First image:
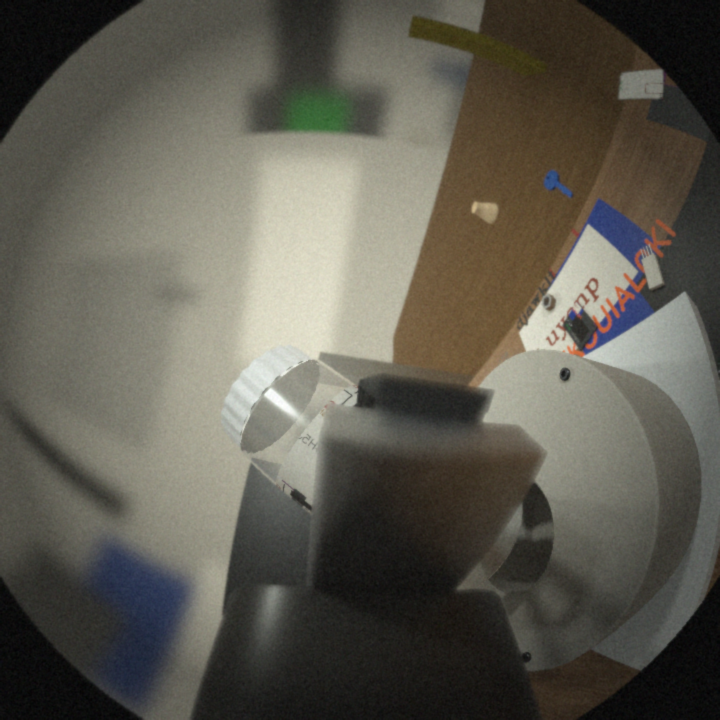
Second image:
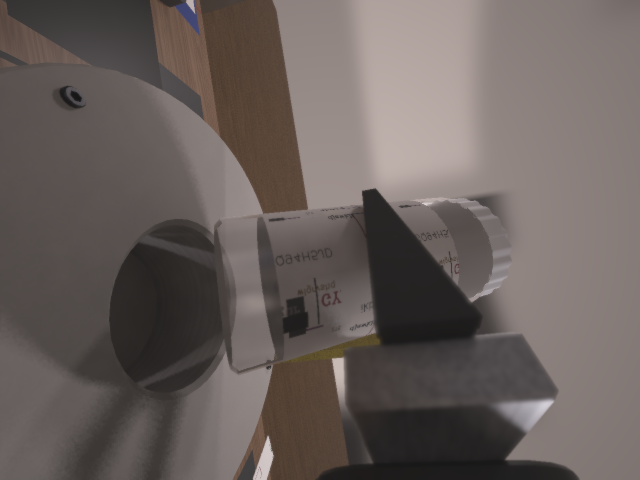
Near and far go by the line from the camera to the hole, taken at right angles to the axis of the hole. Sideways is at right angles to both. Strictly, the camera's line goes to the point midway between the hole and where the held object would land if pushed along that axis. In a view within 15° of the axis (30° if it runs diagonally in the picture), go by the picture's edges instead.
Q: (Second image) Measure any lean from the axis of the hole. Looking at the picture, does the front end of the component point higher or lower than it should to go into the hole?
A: lower

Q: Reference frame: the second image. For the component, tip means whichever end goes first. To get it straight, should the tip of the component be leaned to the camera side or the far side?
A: Lean it 29° to the far side.

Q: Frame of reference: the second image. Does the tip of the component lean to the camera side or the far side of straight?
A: It leans to the camera side, by 29°.

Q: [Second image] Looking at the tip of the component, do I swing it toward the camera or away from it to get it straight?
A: Away

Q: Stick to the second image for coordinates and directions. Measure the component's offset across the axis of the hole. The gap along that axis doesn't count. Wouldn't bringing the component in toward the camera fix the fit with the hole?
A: No

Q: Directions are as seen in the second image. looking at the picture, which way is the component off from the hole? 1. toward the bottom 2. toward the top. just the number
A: 2

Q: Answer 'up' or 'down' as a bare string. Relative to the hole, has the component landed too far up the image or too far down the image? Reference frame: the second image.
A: up
